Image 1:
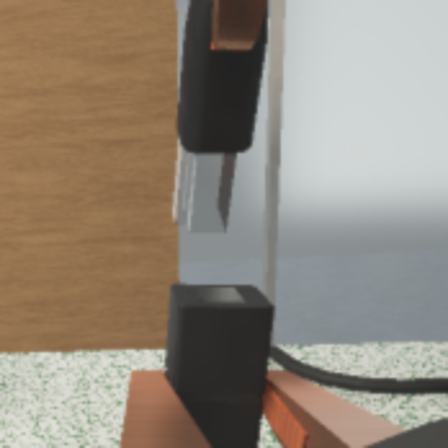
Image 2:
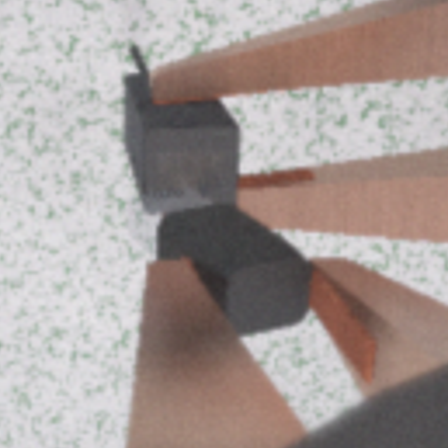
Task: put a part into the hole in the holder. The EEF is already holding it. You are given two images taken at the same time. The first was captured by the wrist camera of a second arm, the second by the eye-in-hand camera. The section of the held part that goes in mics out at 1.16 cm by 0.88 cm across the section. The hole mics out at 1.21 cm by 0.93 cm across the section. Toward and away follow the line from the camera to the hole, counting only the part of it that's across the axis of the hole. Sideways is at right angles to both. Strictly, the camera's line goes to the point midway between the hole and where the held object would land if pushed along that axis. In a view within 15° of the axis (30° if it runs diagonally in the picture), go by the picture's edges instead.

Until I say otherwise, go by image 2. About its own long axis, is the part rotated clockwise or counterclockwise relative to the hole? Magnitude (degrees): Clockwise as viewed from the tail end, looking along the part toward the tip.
counterclockwise, 1°

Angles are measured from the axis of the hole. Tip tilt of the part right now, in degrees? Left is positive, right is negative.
+16°

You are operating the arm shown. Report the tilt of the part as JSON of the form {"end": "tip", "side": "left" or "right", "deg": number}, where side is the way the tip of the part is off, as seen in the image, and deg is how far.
{"end": "tip", "side": "left", "deg": 16}

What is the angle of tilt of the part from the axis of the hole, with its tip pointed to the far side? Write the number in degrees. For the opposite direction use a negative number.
-8

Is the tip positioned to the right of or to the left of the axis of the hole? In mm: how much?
left, 8 mm

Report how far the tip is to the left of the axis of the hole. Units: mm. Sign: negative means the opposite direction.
8
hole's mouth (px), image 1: (219, 294)
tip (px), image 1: (203, 219)
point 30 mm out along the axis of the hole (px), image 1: (235, 118)
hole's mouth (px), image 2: (191, 170)
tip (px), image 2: (157, 210)
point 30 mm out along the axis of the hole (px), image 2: (219, 229)
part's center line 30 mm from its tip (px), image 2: (242, 276)
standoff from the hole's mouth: 12 mm
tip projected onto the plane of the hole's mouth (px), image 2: (149, 187)
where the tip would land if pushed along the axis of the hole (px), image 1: (198, 285)

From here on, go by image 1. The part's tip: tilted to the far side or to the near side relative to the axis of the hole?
far side

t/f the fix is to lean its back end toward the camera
false
